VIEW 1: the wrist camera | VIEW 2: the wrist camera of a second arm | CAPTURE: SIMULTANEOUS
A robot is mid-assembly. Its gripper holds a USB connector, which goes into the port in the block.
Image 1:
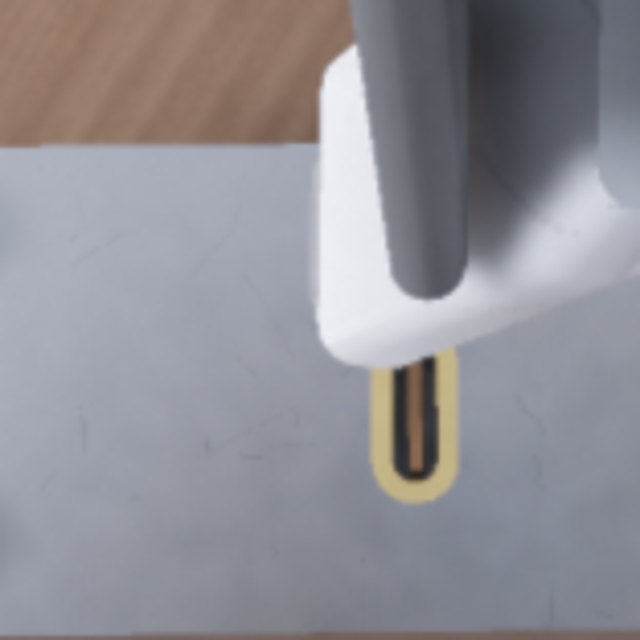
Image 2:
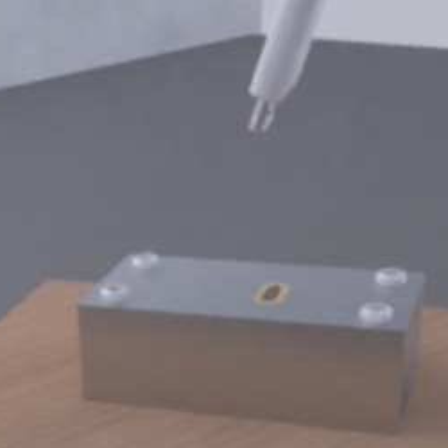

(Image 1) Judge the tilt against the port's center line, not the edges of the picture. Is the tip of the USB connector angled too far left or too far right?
Too far left
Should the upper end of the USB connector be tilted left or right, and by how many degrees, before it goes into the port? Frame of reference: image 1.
Left, 20 degrees
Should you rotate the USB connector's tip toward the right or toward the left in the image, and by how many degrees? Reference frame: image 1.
Toward the right, 20°
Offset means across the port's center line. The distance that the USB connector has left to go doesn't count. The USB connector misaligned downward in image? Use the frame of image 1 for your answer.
No
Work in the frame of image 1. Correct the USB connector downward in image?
Yes
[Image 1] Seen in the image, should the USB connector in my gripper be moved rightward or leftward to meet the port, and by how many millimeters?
Rightward, 3.2 mm
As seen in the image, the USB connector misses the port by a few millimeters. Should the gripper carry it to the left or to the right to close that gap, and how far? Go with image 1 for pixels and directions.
To the right, 3.2 mm
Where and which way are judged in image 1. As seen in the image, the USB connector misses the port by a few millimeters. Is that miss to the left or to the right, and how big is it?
To the left, 3.2 mm
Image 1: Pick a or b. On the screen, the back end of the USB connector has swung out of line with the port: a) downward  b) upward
a
